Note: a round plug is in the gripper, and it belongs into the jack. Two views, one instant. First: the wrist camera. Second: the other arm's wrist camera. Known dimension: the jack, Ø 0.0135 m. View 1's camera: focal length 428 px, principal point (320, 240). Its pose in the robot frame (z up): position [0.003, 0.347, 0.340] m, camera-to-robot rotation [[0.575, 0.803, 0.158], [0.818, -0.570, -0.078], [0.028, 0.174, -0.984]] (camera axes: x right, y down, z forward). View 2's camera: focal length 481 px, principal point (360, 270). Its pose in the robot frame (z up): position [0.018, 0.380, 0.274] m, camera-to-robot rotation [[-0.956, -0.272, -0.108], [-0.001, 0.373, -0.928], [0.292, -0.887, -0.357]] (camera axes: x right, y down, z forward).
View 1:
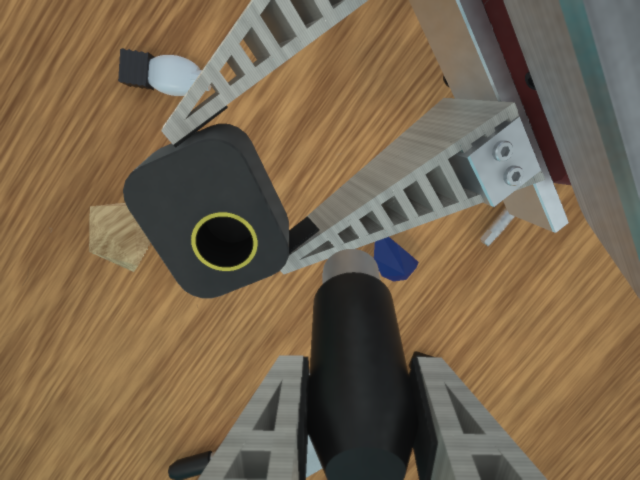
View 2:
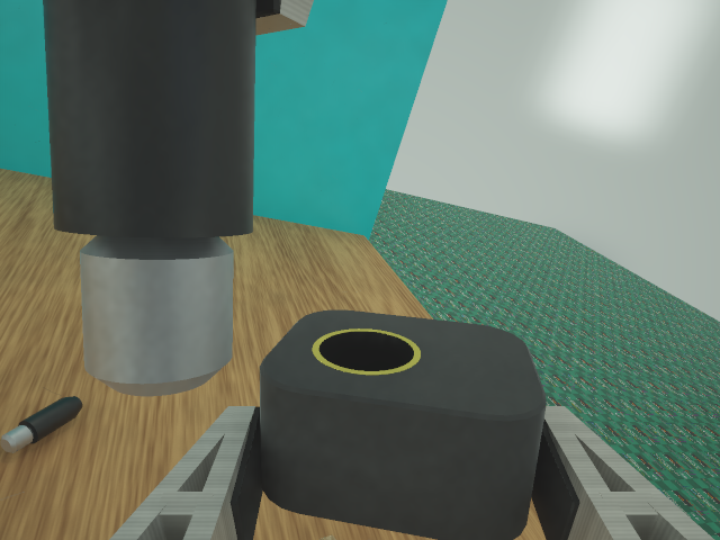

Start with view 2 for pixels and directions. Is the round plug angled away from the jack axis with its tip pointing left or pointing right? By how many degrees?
1 degree left

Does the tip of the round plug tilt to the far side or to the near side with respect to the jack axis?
near side

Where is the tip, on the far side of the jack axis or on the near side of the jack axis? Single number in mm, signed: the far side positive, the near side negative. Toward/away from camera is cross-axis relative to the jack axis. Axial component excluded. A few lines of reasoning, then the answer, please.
View 2: tip at (162, 376), jack at (366, 349)
View 1: tip at (350, 268), jack at (224, 242)
Let g be the gap along the axis, d the offset away from view 2's camera, and s the offset to the right in view 2
s ≈ -22.9 mm
In view 2 it looks -3.6 mm out along the axis: 0.91 g + 0.4 d + 0.07 s = -3.6
In view 1 it looks -2.1 mm out along the axis: 0.46 g + 0.78 d - 0.42 s = -2.1
Solving: g = 6.0 mm, d = -18.5 mm
=> -18.5
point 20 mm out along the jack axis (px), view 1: (211, 287)
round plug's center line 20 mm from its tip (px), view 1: (354, 324)
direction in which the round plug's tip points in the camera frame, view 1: [0.02, -0.48, 0.88]
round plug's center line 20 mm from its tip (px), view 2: (159, 160)
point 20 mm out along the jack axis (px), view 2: (374, 209)
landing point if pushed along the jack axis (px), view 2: (166, 434)
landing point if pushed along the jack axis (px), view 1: (346, 255)

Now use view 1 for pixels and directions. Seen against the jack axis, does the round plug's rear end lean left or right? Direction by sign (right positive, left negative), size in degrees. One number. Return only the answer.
-5

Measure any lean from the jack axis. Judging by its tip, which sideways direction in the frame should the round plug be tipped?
Left
